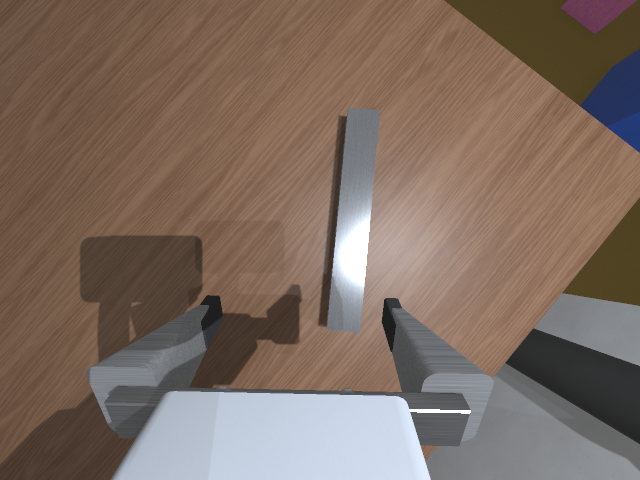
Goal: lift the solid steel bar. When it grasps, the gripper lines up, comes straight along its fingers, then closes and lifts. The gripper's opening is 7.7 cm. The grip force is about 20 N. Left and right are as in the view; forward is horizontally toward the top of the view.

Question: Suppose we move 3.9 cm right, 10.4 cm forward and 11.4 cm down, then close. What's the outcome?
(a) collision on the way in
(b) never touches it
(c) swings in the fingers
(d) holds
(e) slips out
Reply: b
